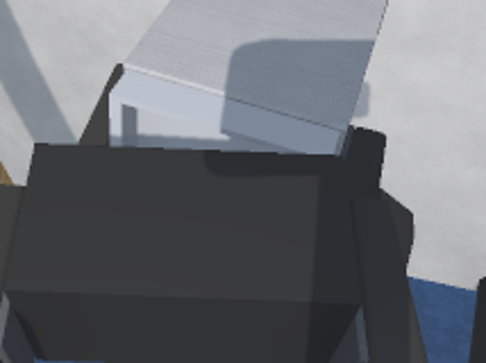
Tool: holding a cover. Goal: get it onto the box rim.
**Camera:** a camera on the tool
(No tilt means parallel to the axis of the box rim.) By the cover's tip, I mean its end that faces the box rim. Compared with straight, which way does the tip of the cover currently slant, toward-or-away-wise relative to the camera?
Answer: Toward the camera
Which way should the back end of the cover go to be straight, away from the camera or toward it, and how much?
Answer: Toward the camera, 5 degrees.
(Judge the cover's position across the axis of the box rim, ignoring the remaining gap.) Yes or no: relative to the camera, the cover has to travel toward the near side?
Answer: No
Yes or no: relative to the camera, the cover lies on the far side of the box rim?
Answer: No
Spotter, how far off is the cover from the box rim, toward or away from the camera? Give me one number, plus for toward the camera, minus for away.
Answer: +6 mm
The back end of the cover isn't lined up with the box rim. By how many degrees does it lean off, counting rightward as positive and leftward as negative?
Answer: +21°
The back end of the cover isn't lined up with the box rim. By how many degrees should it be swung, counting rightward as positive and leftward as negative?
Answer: -21°
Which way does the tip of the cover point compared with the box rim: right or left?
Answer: Left
